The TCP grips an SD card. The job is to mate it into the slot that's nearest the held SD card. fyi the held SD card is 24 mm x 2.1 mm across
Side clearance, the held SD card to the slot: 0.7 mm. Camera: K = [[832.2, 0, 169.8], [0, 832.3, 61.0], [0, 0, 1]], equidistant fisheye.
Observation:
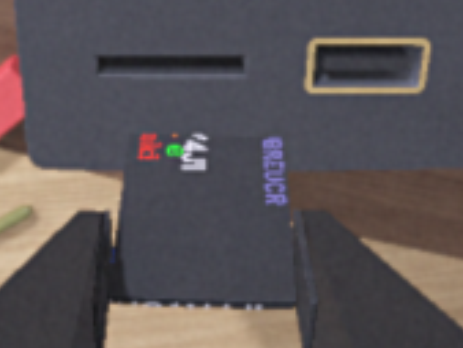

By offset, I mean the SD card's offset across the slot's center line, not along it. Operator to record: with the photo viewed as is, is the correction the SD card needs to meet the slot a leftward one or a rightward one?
Leftward

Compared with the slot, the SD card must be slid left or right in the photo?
Left

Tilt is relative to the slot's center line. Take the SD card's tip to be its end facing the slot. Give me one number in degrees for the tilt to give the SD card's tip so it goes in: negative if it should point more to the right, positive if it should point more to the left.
+3°

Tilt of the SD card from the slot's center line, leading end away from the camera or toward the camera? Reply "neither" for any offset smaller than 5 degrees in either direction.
Toward

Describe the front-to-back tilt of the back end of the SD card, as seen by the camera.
Leaning away from the camera

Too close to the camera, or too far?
Too far.
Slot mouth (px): [171, 66]
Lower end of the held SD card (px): [206, 139]
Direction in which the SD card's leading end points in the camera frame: [0.05, -0.58, 0.81]
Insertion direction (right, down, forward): [0.01, -0.44, 0.90]
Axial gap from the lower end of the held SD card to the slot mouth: 17.8 mm
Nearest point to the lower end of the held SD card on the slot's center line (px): [171, 118]
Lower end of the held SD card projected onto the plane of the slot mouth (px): [203, 86]
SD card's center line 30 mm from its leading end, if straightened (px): [213, 265]
